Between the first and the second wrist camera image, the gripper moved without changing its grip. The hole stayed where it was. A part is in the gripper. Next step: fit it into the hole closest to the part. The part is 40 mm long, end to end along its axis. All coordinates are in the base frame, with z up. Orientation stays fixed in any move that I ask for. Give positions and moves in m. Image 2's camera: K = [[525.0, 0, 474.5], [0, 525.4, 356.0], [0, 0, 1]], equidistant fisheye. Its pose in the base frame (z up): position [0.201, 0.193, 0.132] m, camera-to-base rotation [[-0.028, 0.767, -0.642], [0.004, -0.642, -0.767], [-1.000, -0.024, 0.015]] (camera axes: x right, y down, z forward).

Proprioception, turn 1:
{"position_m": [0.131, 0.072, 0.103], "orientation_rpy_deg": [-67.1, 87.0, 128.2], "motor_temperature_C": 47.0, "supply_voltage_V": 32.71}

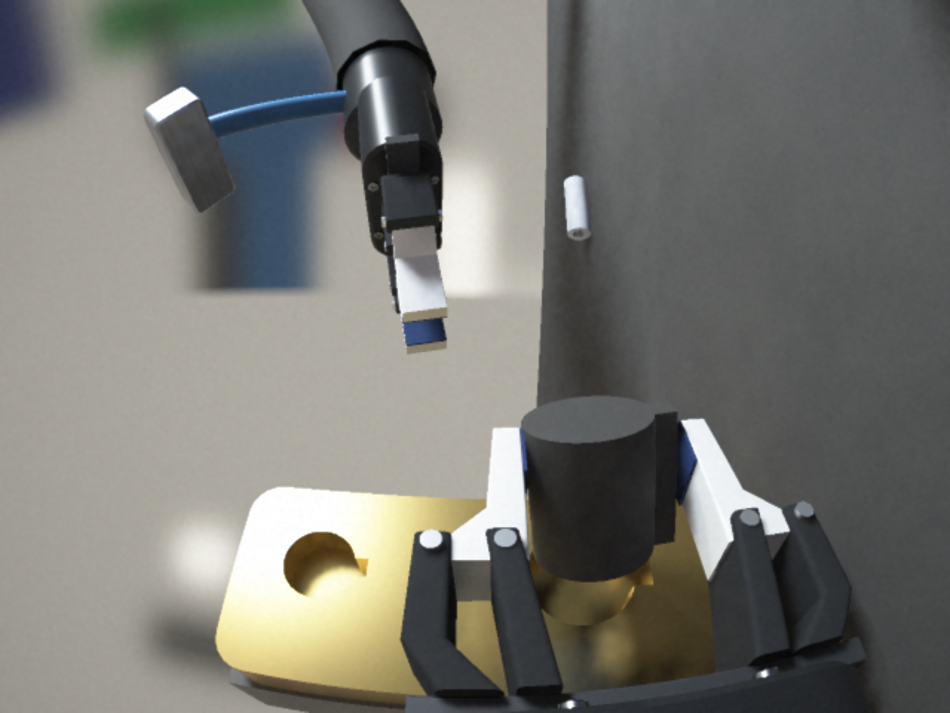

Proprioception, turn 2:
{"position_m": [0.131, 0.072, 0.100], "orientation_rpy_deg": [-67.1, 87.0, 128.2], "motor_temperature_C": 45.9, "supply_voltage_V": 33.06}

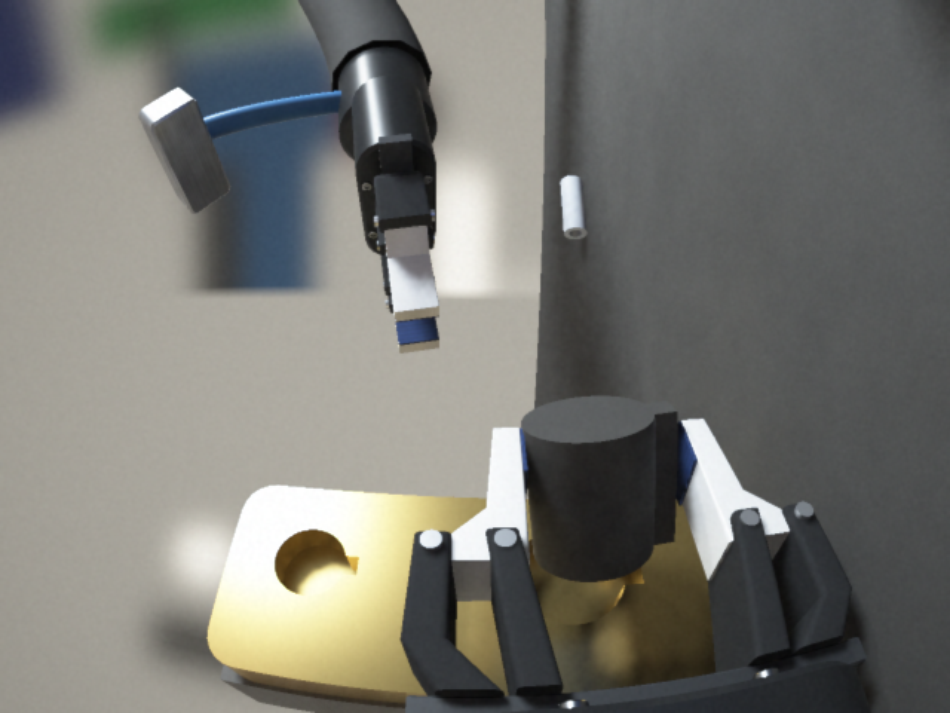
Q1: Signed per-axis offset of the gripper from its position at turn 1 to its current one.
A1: [0.000, 0.000, -0.003]
